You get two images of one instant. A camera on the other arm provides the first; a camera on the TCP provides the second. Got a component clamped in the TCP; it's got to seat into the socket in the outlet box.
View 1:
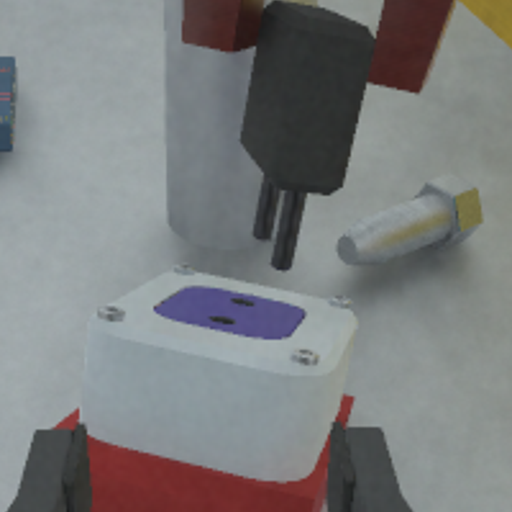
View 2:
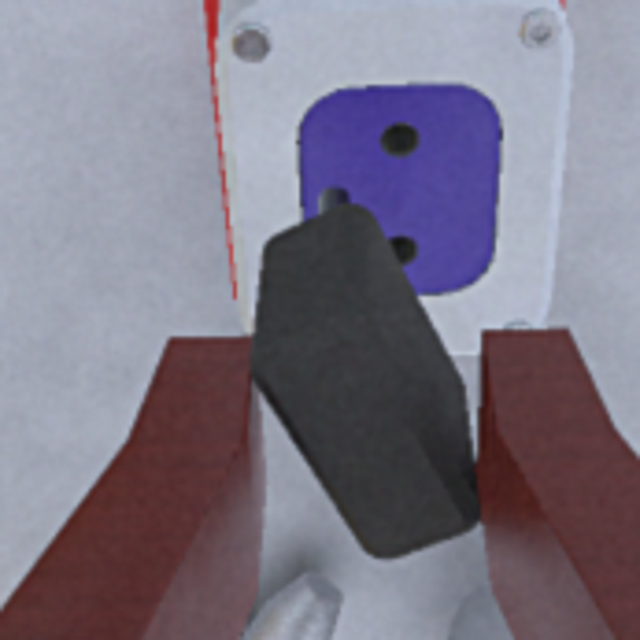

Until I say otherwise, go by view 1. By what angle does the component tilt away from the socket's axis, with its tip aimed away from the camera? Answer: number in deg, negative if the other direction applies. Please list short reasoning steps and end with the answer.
If it were straight, the component would be seen about 80° from end-on
It's seen about 74° from end-on
Its back end leans 80 - 74 = 6° nearer to the camera, so its tip points further from the camera
So: +6

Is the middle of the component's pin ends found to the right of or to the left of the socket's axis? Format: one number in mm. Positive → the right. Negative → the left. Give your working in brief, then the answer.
Tip at (270, 252), socket at (233, 310)
Gap along the axis ≈ 13.6 mm
Pushed straight in, it lands at (259, 315)
Its miss has a component of 26.8 px to the right
Scale that way ≈ 4.65 px/mm
Offset = 26.8 / 4.65 = 5.8 mm
So: +5.8

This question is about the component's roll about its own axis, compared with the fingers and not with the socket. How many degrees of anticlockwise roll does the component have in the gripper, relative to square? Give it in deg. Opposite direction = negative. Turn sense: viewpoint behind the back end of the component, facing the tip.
+25

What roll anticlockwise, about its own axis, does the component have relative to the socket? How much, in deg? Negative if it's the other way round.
+25
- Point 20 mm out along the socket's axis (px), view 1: (248, 216)
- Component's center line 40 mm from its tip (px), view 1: (311, 47)
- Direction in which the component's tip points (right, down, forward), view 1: [-0.17, 0.86, 0.49]
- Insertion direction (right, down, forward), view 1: [-0.15, 0.91, 0.39]
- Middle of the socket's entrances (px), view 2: (399, 197)
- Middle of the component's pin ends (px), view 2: (365, 254)
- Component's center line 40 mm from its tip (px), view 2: (369, 423)
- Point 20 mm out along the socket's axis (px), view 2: (410, 276)
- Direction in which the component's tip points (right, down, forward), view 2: [0.01, -0.56, 0.83]
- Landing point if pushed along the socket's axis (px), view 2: (360, 201)

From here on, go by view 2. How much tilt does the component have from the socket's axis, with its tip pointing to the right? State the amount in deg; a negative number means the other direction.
+2

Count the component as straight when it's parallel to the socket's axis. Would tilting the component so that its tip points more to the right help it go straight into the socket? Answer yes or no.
no

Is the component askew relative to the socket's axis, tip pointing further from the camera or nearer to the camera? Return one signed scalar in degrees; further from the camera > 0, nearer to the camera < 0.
+6
